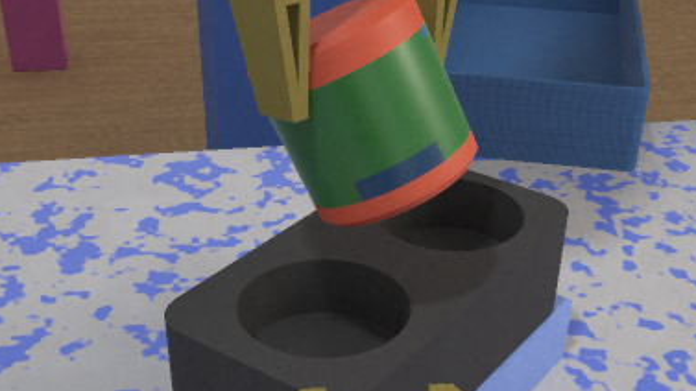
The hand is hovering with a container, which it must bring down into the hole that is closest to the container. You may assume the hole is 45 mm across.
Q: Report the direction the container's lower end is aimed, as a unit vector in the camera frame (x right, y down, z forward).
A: [0.42, 0.82, 0.38]

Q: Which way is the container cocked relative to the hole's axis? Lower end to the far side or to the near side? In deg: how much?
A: 9° to the near side

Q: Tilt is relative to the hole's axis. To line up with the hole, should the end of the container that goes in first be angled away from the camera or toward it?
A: away

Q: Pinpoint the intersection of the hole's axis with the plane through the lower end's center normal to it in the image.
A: (324, 201)

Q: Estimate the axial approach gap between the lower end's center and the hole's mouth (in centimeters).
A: 3.02

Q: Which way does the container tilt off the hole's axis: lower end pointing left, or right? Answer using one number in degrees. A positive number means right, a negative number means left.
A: 26

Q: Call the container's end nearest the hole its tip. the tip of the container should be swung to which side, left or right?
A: left

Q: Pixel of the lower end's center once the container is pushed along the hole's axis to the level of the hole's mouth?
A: (395, 287)

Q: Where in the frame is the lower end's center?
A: (400, 186)

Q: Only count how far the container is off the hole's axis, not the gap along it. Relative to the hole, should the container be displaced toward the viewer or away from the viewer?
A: Toward the viewer

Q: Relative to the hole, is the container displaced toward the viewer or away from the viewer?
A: Away from the viewer

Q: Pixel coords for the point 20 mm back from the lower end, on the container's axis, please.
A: (366, 114)

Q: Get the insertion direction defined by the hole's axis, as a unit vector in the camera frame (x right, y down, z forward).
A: [-0.02, 0.83, 0.56]

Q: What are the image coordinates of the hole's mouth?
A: (324, 305)
